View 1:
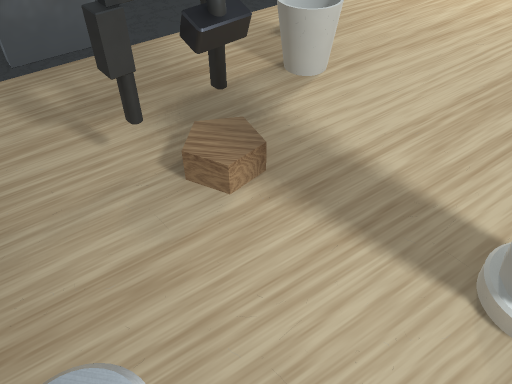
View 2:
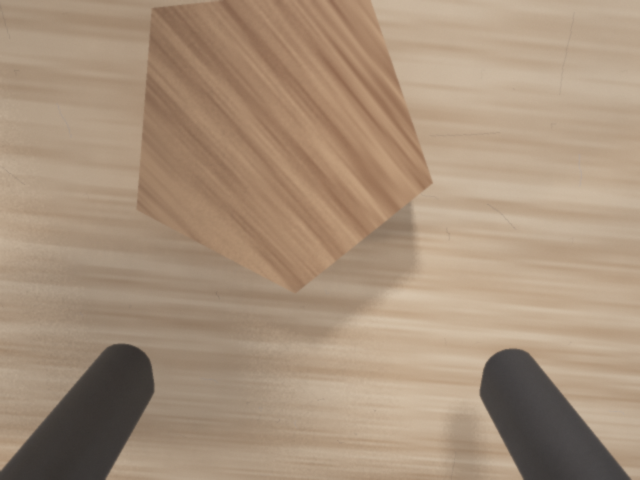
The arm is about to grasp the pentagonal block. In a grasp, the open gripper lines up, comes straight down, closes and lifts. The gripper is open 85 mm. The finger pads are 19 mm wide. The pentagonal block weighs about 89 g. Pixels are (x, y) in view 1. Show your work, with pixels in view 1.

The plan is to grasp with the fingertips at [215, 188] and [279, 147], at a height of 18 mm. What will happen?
Way in: clear.
The fingers overlap it by 17 mm from their tips.
Width at the pads: 47 mm
Once gripped, the pads press on it about 25° from head-on.
Weight: about 89 g
Center of mass: [223, 152], 32 mm horizontally from the middle of where it's gripped
The pads can hold that.
Answer: It's held firmly, and lifts cleanly.
